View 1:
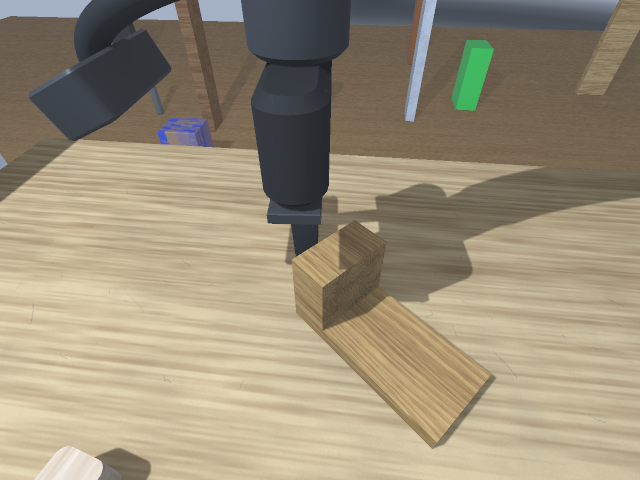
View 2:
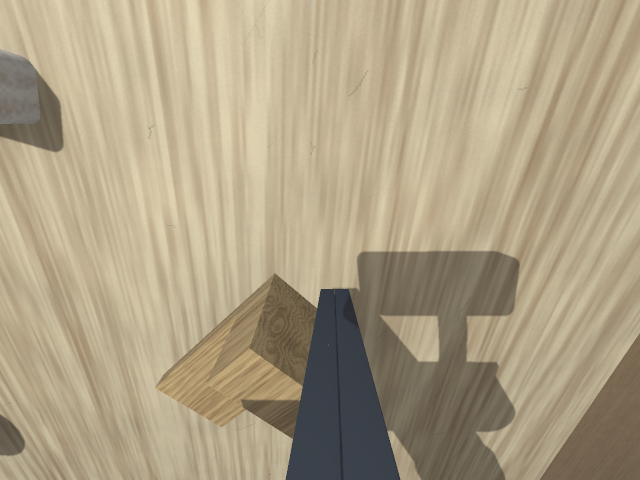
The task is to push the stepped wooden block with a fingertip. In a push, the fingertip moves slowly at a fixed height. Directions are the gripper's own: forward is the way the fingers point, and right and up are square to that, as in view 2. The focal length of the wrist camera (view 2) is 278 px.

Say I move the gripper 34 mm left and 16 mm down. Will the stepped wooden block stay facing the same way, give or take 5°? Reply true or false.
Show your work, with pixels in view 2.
The push goes from [334, 299] to [271, 324].
In view 2, it goes mostly left.
The center of mass is at [263, 358]. Projected to the push's height, it's at [264, 353].
The push's line passes above the center of mass.
Pushing left, above the center of mass, turns it counterclockwise.
Answer: false

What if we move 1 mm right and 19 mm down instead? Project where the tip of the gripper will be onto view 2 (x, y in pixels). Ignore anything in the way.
[336, 327]
